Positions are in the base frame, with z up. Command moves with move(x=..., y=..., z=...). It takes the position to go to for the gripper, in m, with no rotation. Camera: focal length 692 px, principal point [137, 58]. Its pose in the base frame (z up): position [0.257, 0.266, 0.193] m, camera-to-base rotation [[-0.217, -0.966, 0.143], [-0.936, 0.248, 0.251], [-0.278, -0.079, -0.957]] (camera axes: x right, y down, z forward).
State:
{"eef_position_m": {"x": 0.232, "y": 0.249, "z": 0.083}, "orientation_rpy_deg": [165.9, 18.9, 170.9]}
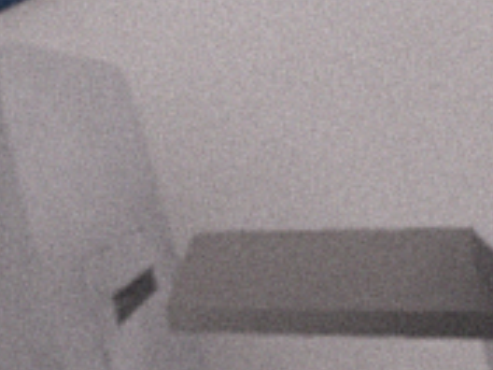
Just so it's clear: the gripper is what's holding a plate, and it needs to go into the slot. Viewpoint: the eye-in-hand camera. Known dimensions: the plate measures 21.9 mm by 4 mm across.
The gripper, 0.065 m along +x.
move(x=0.297, y=0.249, z=0.083)
